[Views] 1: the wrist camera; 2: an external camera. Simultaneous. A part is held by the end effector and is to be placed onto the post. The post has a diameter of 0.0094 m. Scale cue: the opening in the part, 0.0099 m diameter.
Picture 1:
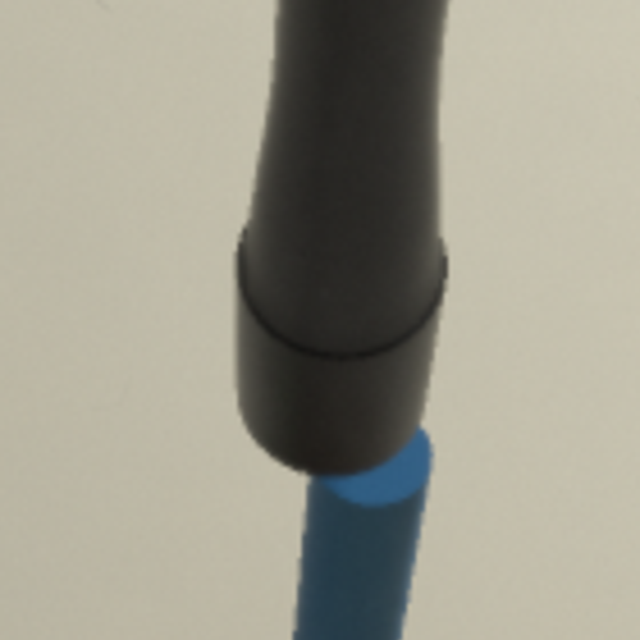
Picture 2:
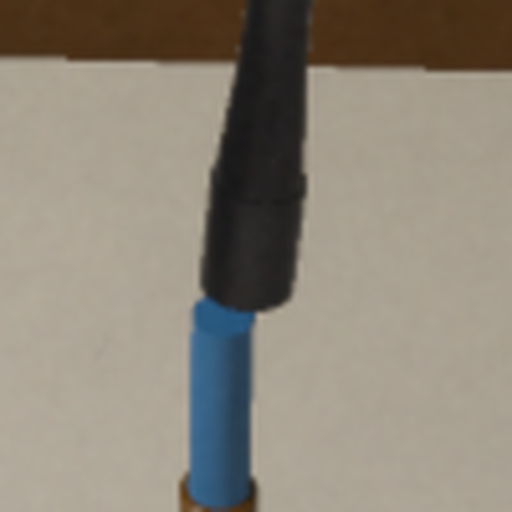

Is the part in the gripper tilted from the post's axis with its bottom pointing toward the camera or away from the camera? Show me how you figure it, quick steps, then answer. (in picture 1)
Bottom at x=331, y=392
30 mm back along its center line: x=348, y=171
If it were straight, that would be at x=361, y=104
The difference has a component of 63.4 px toward the camera
At about 12.41 px/mm, that's 63.4 / 12.41 = 5.1 mm
Its back end leans asin(5.1 / 30) = 10° that way, so its bottom points away from the camera
=> away
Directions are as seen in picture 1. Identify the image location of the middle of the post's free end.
x=371, y=453
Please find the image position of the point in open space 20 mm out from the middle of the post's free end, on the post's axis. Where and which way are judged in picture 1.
x=394, y=286
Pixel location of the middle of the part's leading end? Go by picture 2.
x=246, y=286
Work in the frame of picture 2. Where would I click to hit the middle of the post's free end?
x=223, y=314
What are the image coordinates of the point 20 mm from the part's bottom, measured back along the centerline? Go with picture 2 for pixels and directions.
x=259, y=170
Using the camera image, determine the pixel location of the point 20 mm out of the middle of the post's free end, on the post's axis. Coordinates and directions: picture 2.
x=225, y=213
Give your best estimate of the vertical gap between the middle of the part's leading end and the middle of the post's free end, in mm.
7.1
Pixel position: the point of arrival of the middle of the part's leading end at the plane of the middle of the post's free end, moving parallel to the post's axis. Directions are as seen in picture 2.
x=245, y=321
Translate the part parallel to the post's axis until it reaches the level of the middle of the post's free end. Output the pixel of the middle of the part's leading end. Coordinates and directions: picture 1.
x=325, y=447
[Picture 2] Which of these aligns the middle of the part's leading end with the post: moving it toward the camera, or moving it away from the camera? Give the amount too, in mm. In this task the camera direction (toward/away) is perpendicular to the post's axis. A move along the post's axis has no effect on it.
1.4 mm away
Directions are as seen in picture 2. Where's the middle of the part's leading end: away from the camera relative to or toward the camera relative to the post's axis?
toward
